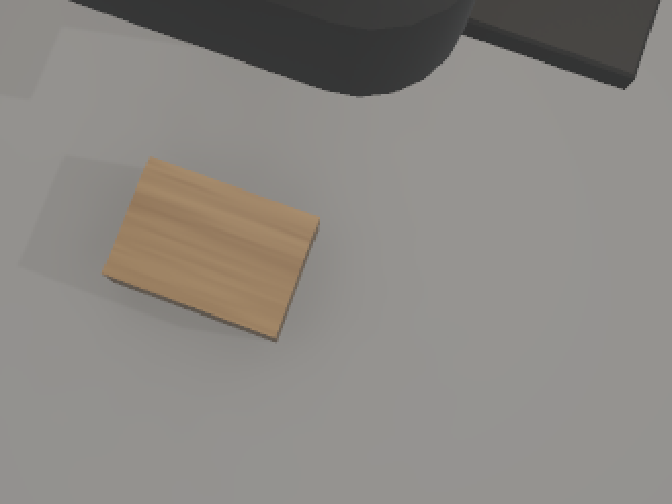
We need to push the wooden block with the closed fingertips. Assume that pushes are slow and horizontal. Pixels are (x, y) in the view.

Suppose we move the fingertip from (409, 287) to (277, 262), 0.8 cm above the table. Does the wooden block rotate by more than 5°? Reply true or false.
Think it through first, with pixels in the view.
In the view, it goes mostly left.
The center of mass is at (213, 250).
The push's line passes through the center of mass.
Pushing left, through the center of mass, slides it with almost no turn.
Answer: false
